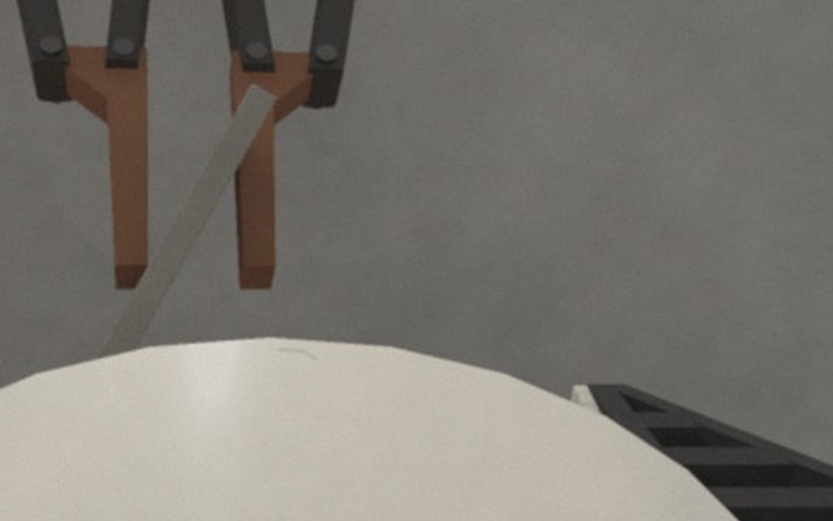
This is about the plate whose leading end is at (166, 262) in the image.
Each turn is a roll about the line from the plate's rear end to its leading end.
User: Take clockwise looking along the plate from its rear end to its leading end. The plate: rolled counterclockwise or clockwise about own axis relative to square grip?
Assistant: Counterclockwise
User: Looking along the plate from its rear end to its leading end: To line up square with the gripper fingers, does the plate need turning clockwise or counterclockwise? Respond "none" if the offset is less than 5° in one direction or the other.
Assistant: Clockwise
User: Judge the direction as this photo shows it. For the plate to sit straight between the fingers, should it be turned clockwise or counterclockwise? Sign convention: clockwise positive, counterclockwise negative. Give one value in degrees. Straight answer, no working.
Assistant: -29
